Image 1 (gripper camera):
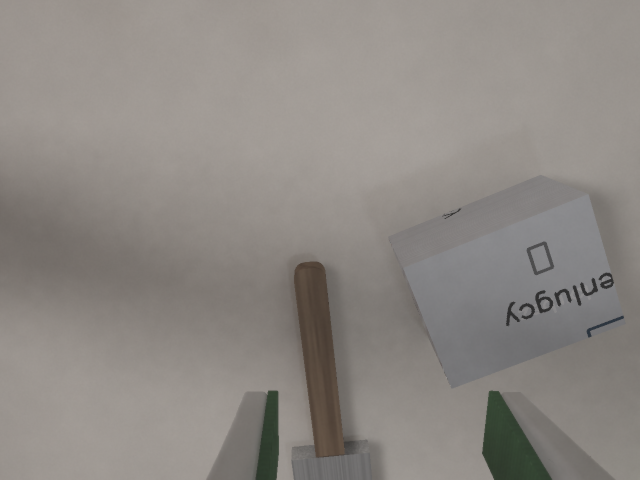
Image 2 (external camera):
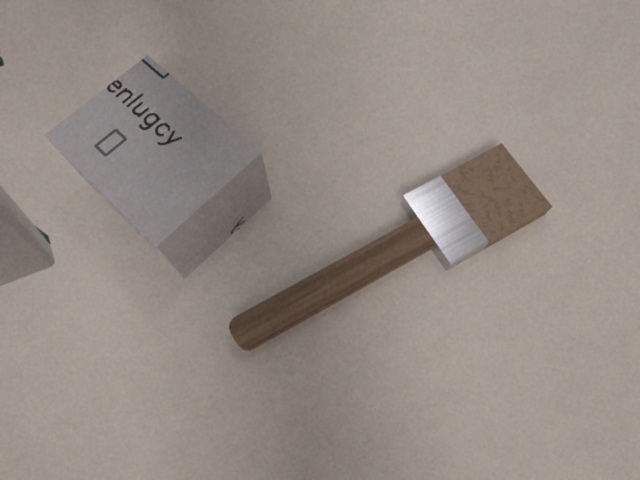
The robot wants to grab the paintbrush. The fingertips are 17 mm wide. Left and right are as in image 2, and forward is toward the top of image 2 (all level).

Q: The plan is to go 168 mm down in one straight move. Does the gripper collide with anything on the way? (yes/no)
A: yes
